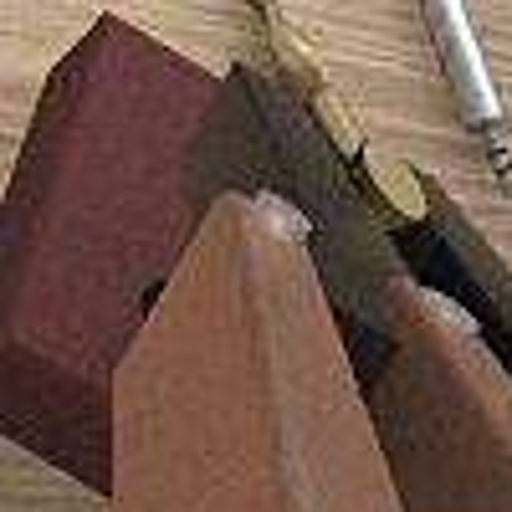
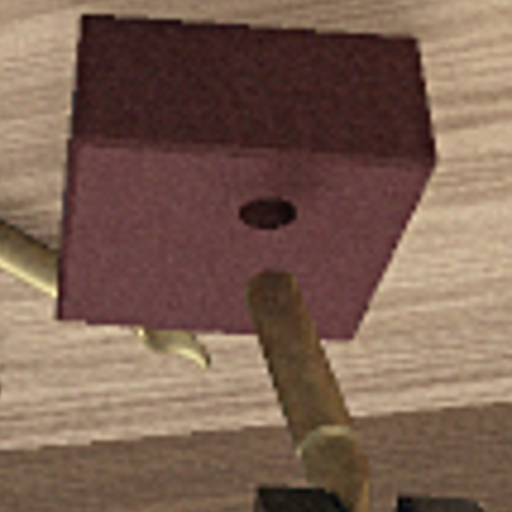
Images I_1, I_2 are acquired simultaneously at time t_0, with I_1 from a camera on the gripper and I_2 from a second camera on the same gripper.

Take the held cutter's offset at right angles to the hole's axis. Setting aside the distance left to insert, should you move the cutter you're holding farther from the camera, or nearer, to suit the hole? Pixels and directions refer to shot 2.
Nearer

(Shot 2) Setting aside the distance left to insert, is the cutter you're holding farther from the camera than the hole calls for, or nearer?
Farther

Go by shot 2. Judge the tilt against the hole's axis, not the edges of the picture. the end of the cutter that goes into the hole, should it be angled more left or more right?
right

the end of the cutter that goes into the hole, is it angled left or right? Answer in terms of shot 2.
left

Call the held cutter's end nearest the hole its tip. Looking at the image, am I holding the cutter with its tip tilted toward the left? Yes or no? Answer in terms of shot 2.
Yes

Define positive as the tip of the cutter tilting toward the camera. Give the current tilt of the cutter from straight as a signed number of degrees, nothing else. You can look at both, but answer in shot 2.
-18
